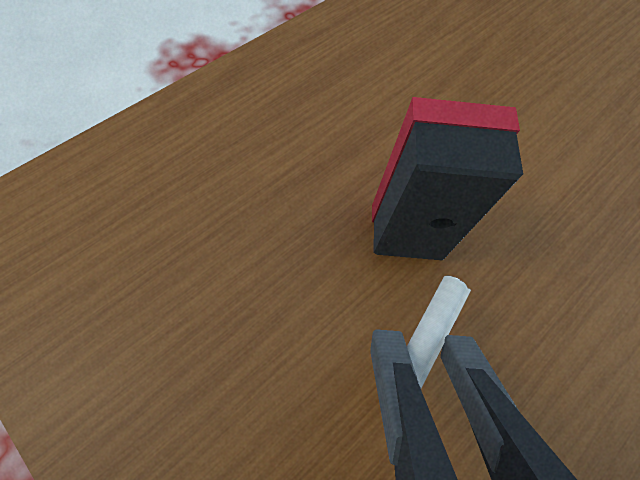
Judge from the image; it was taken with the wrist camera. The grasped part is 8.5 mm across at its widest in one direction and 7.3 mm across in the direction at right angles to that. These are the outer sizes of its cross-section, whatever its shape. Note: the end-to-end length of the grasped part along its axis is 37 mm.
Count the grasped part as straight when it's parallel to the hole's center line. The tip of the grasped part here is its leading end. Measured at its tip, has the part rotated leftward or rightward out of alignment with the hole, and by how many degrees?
Rightward, 28°
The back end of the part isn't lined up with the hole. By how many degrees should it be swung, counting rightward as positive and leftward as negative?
+28°
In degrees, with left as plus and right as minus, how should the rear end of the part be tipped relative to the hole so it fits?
-28°
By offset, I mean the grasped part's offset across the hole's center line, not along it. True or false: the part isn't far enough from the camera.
True
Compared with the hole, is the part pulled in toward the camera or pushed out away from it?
Pulled in
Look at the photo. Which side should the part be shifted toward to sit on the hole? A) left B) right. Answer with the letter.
A
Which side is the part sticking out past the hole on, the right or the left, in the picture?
right
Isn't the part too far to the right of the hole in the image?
Yes
